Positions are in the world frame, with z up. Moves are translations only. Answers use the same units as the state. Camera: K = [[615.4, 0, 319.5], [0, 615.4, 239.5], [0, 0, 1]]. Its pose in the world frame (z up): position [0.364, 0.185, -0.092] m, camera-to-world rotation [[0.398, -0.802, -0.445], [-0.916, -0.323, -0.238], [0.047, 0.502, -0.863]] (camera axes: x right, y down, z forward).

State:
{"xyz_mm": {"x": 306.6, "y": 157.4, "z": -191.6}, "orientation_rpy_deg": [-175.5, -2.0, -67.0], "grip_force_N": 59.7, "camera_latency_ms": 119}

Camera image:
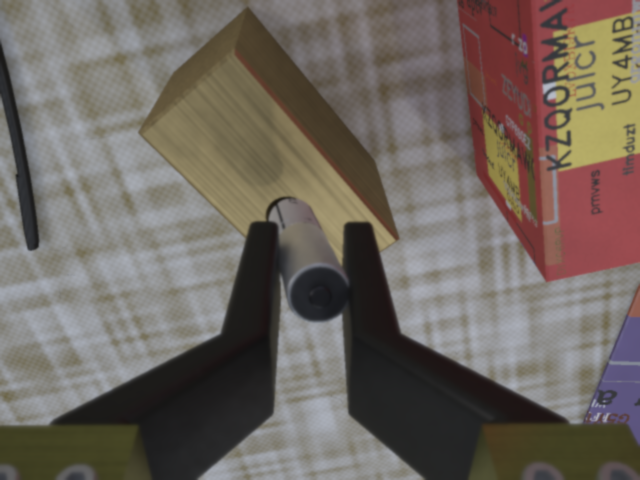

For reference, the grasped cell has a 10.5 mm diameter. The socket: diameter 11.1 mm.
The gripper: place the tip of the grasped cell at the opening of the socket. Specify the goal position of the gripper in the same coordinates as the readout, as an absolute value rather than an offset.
{"x": 299.9, "y": 155.8, "z": -206.5}

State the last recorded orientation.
[-175.5, -2.0, -67.0]
